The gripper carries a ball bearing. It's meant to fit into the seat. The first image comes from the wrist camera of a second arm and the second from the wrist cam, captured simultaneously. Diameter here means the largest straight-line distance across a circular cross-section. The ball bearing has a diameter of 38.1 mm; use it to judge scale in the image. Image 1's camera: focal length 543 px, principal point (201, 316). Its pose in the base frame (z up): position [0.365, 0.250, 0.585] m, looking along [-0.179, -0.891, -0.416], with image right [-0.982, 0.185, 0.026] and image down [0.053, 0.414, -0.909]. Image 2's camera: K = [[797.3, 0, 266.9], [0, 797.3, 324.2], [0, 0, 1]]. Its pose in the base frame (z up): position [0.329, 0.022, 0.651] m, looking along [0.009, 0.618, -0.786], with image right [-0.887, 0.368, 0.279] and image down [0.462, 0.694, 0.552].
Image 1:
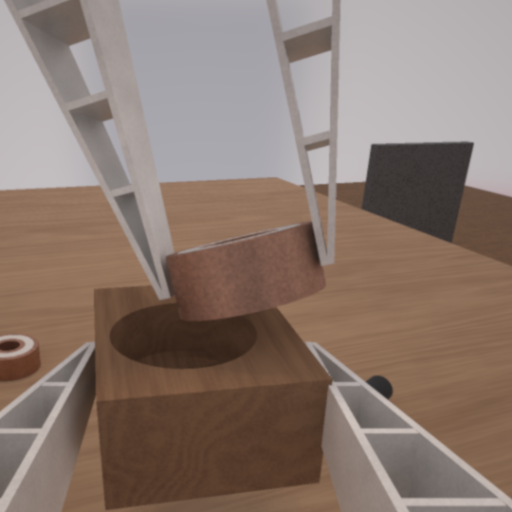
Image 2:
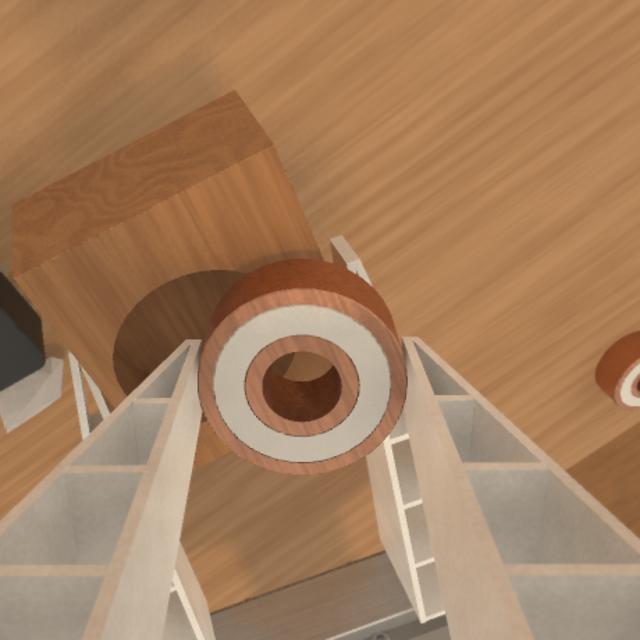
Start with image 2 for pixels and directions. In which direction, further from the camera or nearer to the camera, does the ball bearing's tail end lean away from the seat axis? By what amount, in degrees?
16.9° nearer
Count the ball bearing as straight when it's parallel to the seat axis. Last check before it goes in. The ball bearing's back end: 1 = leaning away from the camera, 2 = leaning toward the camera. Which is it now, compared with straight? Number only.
2
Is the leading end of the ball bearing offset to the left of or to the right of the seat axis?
Right
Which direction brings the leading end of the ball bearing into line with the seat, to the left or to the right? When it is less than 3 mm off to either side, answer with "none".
Left
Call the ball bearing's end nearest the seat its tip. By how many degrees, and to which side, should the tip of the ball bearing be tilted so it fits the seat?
12.3° to the left
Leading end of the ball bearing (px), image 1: (251, 299)
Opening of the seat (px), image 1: (183, 331)
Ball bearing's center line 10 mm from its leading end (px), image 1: (243, 262)
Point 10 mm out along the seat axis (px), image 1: (183, 296)
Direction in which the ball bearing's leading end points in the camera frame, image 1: [0.23, 0.96, 0.16]
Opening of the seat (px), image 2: (207, 351)
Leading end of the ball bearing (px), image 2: (301, 349)
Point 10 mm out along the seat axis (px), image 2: (218, 380)
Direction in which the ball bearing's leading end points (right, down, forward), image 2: [0.03, -0.40, 0.92]
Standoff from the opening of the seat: 9.3 mm
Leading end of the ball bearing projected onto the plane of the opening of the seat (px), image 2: (288, 323)
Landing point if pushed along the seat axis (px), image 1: (250, 332)
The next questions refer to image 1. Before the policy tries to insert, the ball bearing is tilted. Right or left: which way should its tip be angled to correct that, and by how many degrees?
Left, 14.6 degrees
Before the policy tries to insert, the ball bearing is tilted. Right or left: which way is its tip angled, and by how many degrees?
Right, 14.6 degrees
